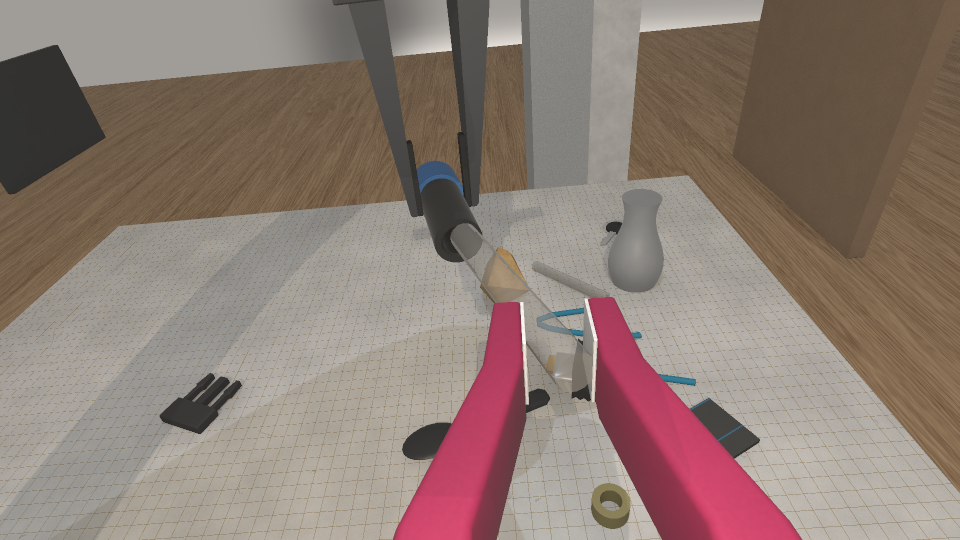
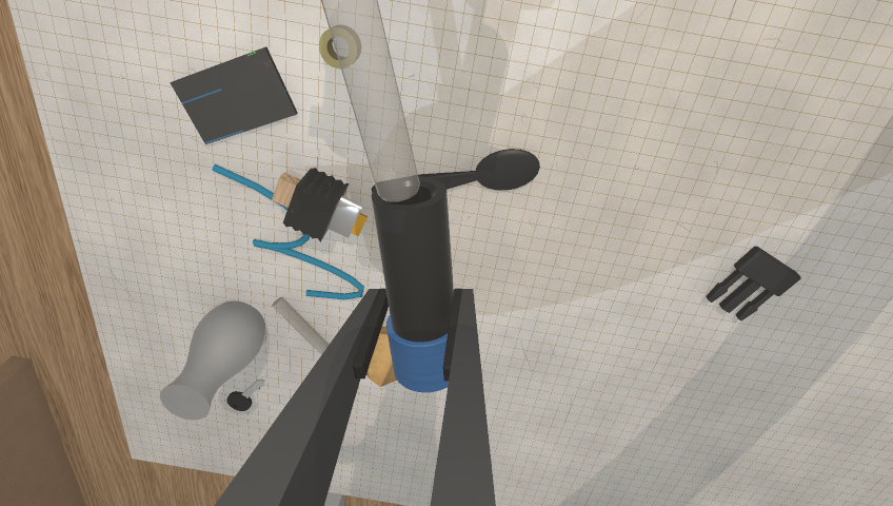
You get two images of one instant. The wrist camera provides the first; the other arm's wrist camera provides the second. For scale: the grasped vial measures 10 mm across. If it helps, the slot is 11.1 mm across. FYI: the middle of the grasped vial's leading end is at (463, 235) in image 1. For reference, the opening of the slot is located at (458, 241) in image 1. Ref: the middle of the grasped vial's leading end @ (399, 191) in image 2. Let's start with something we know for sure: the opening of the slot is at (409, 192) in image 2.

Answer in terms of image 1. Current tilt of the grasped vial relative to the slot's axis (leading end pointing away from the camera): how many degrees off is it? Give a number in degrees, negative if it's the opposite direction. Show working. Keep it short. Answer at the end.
Leading end at (463, 235)
50 mm back along its center line: (515, 299)
If it were straight, that would be at (499, 318)
The difference has a component of 10.3 px nearer to the camera
At about 2.84 px/mm, that's 10.3 / 2.84 = 3.6 mm
Its rear end leans asin(3.6 / 50) = 4° that way, so its leading end points further from the camera
So: 4
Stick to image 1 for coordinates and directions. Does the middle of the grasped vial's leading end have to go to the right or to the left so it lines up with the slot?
left
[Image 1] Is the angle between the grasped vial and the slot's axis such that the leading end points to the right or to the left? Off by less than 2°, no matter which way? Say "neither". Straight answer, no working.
left
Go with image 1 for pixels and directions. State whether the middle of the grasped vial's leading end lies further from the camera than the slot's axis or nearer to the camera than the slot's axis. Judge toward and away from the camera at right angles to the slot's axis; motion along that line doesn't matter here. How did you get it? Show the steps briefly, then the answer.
Image 1: leading end at (463, 235), slot at (458, 241)
Image 2: leading end at (399, 191), slot at (409, 192)
Let g be the gap along the axis, d the offset away from image 1's camera, and s the offset to the right in image 1
s ≈ 2.3 mm
In image 1 it looks -1.2 mm out along the axis: 0.5 g + 0.86 d - 0.01 s = -1.2
In image 2 it looks 0.4 mm out along the axis: 0.9 g + 0.43 d - 0.02 s = 0.4
Solving: g = 1.6 mm, d = -2.3 mm
So: nearer
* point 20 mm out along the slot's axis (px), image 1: (470, 269)
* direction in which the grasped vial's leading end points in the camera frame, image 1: [-0.31, -0.40, 0.86]
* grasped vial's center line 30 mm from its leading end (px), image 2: (365, 60)
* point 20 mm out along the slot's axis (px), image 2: (399, 108)
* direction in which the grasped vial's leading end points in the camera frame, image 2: [0.17, 0.78, 0.61]
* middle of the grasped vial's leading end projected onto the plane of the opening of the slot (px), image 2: (400, 197)
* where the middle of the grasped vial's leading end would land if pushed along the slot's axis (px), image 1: (462, 233)
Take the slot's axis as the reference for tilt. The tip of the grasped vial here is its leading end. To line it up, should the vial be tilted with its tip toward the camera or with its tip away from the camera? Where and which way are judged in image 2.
Tilt it 4° with its tip toward the camera.
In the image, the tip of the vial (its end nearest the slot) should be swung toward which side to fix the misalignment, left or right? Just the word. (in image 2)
left
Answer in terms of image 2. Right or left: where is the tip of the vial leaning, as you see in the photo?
right
